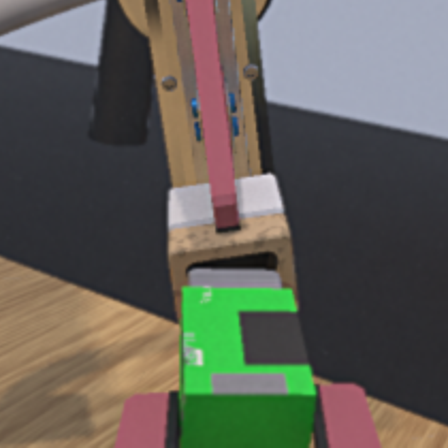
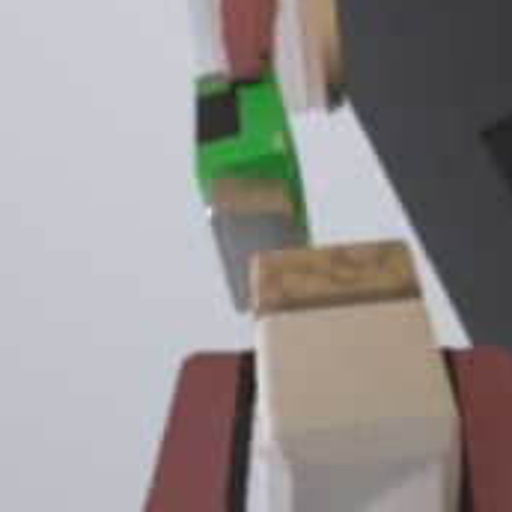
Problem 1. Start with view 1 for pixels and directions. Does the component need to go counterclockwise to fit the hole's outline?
Yes
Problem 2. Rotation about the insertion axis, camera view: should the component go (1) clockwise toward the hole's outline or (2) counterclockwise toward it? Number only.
2
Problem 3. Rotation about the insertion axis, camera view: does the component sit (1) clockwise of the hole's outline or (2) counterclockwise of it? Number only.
1
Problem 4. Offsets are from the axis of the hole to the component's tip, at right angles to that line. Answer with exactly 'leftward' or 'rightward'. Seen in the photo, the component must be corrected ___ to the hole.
rightward
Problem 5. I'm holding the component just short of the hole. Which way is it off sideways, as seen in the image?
Left.
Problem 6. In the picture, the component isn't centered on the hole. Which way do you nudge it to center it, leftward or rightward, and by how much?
Rightward, 1 mm
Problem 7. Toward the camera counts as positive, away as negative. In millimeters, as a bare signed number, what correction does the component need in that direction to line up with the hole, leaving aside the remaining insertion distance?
-7
